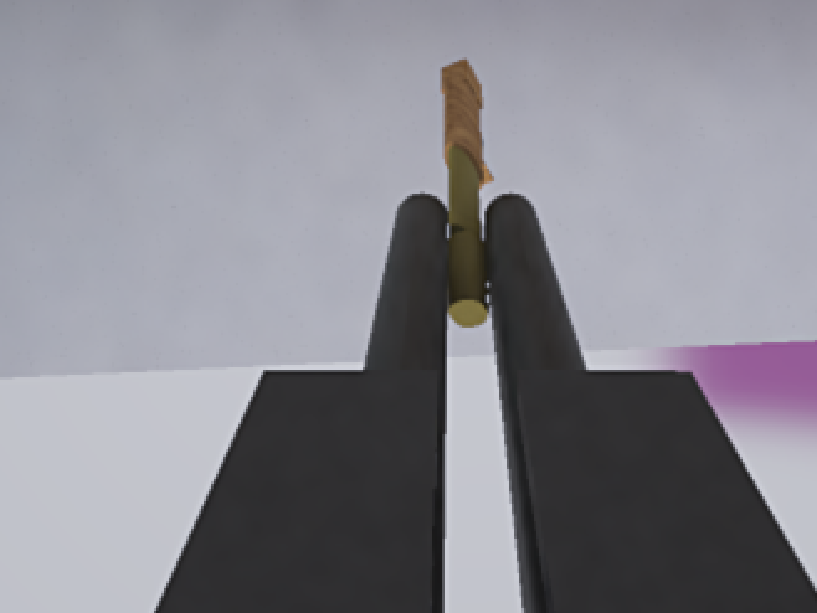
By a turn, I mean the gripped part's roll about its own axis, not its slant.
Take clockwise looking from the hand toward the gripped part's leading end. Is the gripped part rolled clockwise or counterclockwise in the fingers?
Counterclockwise
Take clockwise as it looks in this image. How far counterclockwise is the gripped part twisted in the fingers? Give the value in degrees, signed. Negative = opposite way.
26
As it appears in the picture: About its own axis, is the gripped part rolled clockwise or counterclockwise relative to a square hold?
Counterclockwise
